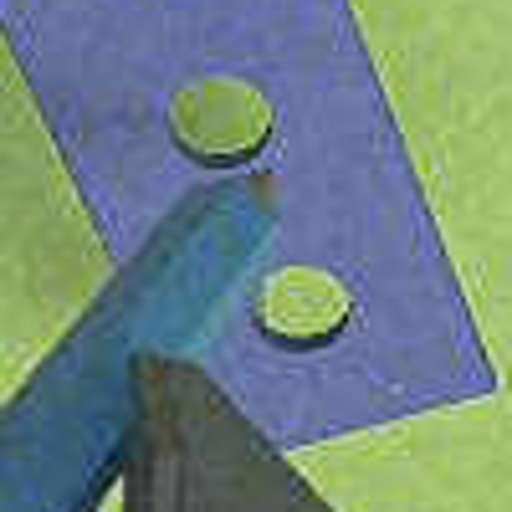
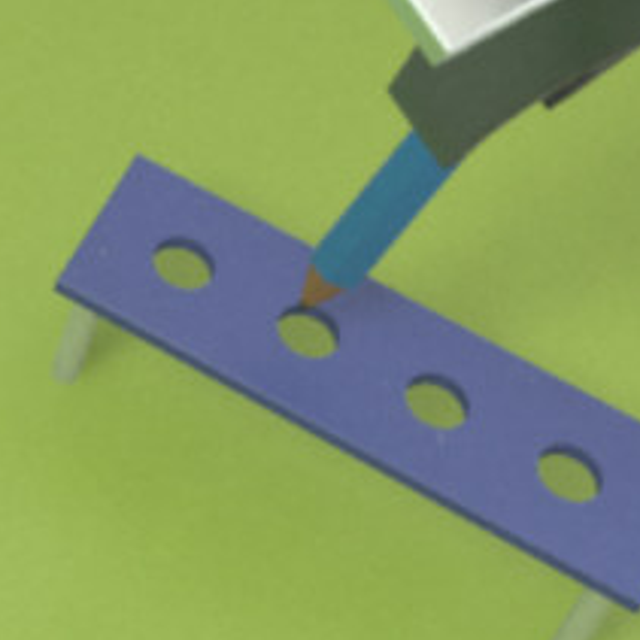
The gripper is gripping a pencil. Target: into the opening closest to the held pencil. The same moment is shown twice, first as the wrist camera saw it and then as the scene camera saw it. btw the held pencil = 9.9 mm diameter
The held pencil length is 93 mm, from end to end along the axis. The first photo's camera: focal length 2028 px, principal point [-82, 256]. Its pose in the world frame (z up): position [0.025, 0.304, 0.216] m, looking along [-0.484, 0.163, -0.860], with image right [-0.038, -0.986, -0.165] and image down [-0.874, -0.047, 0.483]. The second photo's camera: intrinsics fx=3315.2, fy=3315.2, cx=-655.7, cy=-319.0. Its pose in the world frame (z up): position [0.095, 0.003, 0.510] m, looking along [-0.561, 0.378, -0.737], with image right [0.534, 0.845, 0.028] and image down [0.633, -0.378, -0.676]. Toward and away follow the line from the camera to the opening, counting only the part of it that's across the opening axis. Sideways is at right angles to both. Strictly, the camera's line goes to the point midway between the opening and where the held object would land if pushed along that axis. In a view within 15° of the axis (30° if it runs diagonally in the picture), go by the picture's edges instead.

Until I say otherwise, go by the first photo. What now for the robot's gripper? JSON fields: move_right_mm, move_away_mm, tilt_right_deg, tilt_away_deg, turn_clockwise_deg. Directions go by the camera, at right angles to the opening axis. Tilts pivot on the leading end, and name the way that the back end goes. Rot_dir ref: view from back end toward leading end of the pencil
{"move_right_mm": -5.0, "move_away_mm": -0.2, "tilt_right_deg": 15, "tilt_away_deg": 4, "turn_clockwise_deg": 0}
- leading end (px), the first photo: [268, 173]
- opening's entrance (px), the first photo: [218, 122]
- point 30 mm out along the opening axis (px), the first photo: [205, 271]
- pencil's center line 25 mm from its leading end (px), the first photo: [188, 278]
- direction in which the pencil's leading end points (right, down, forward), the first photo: [0.41, -0.38, 0.83]
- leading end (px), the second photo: [299, 310]
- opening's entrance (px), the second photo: [308, 330]
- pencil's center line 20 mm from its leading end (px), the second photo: [358, 239]
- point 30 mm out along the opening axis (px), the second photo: [353, 231]
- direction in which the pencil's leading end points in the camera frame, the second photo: [-0.28, 0.70, 0.66]
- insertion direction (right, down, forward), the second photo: [-0.03, 0.68, 0.74]
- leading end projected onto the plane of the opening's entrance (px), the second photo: [285, 342]
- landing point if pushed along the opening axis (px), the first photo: [270, 127]
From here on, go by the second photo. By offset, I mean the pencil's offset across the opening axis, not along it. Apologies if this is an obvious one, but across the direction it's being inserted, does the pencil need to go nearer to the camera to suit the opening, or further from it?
further
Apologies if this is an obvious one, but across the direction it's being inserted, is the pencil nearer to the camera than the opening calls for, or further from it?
nearer
